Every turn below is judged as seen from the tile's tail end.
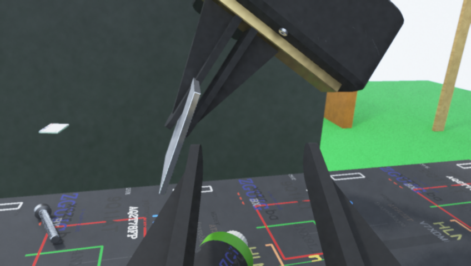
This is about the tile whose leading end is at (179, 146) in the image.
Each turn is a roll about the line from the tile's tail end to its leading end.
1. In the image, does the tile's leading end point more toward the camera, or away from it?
toward
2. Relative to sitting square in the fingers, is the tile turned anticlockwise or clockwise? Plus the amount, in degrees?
clockwise, 15.1°
